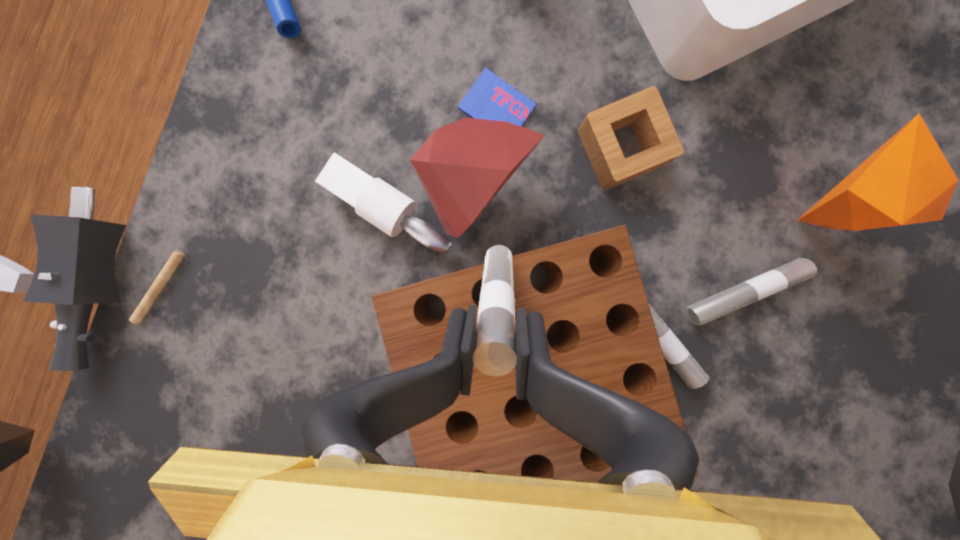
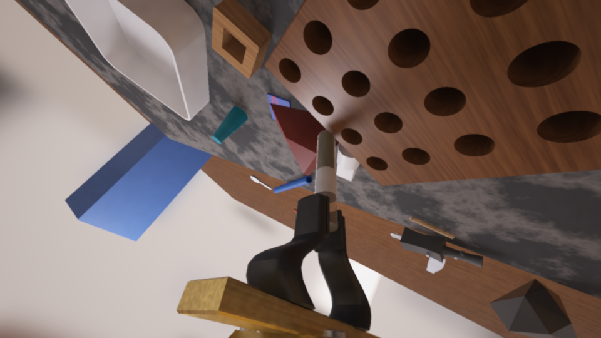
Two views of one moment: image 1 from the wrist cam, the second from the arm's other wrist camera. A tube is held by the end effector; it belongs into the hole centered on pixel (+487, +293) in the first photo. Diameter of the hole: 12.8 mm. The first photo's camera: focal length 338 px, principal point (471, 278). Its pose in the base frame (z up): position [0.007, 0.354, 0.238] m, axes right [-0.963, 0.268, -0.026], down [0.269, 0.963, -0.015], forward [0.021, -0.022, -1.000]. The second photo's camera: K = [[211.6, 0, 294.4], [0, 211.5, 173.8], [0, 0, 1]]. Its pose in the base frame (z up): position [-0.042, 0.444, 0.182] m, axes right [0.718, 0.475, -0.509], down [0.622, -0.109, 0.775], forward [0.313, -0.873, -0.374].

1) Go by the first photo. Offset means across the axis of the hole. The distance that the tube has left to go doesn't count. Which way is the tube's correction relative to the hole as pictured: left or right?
Left
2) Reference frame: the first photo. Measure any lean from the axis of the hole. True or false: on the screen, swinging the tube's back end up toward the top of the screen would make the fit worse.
False
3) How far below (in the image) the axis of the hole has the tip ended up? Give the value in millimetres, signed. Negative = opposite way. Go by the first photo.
-14
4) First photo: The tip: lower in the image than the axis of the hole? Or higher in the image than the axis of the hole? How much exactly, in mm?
higher, 14 mm
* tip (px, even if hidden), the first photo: (498, 256)
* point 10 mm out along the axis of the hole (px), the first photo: (488, 294)
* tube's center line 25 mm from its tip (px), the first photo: (497, 287)
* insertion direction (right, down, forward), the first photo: [0.03, 0.02, 1.00]
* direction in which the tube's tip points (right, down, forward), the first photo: [0.09, -0.46, 0.88]
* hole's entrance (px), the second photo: (351, 136)
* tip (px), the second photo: (326, 136)
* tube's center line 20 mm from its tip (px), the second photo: (326, 160)
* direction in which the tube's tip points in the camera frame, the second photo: [0.10, -0.75, 0.65]
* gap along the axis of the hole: 2 mm
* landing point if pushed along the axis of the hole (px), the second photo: (328, 133)
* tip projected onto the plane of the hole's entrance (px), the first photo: (498, 256)
